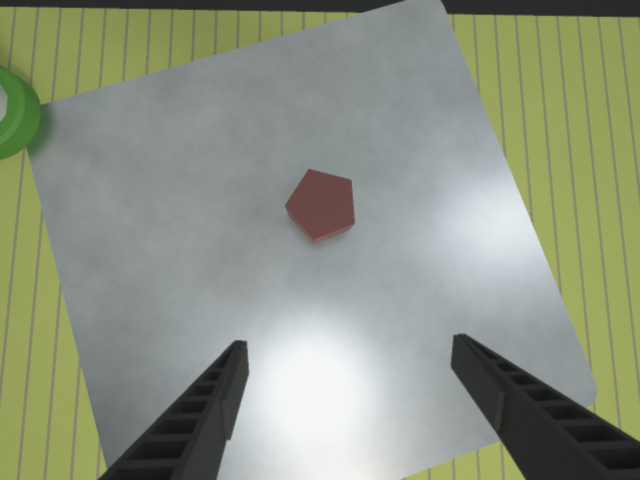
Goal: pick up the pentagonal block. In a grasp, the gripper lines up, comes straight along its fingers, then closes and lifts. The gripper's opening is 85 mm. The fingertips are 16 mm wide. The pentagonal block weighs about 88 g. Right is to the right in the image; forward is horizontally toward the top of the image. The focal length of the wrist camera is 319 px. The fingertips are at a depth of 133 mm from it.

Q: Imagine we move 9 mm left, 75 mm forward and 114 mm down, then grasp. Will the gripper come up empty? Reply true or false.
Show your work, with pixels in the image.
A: Open fingertips: [267, 222] and [374, 220]
Their height above the table: 50 mm
Way in: clear.
Between the pads: nothing. They close 6 mm short of it.
Answer: true
